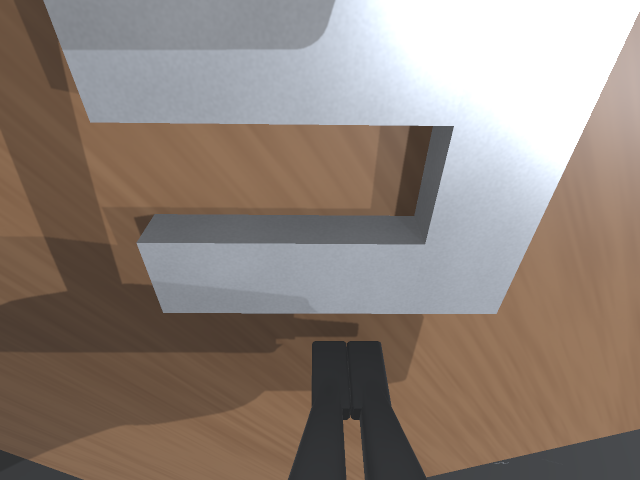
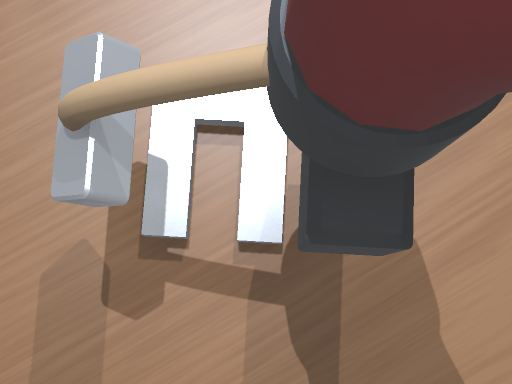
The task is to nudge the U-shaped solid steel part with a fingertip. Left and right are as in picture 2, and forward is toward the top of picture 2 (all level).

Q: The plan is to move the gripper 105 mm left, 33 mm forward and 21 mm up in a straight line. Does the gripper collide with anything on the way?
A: Yes.
